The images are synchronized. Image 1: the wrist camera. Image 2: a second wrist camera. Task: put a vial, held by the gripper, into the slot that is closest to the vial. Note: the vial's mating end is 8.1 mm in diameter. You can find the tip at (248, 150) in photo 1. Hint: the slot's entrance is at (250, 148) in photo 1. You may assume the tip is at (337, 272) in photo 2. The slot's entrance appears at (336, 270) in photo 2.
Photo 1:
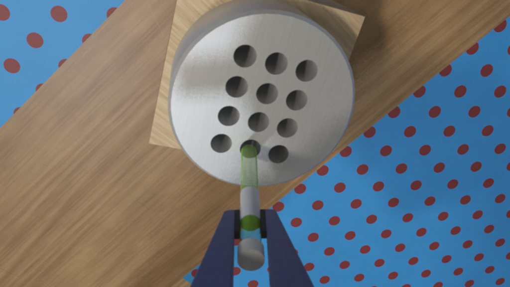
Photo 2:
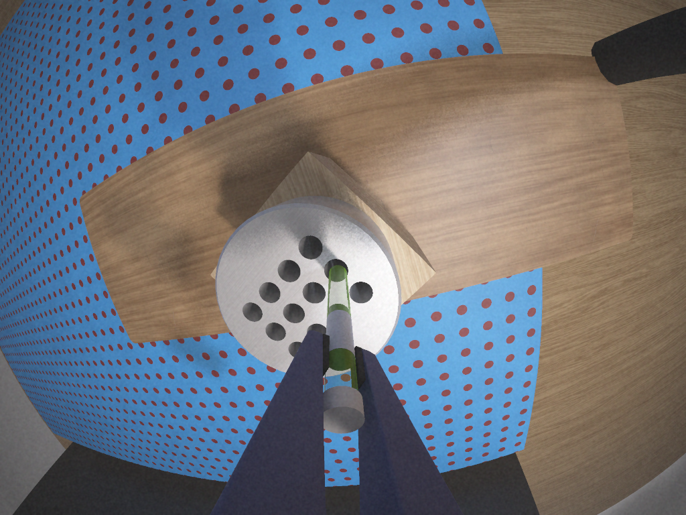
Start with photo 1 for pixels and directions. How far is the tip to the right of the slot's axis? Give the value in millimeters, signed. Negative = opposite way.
-1
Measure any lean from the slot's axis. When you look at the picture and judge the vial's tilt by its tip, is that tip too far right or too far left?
The tip is too far right.
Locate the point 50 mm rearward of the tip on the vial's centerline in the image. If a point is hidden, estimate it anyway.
(249, 206)
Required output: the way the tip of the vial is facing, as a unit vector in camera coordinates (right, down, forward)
[-0.01, -0.44, 0.90]
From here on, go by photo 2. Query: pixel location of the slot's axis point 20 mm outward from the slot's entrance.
(331, 287)
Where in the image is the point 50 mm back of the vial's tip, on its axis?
(339, 336)
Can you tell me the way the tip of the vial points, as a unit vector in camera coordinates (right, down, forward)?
[-0.03, -0.34, 0.94]
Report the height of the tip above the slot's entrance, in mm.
2 mm
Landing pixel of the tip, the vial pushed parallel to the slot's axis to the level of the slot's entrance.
(338, 271)
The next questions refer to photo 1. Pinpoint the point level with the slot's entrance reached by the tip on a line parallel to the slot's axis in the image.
(248, 149)
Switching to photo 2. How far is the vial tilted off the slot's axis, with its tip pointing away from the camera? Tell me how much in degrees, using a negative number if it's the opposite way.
-1.3
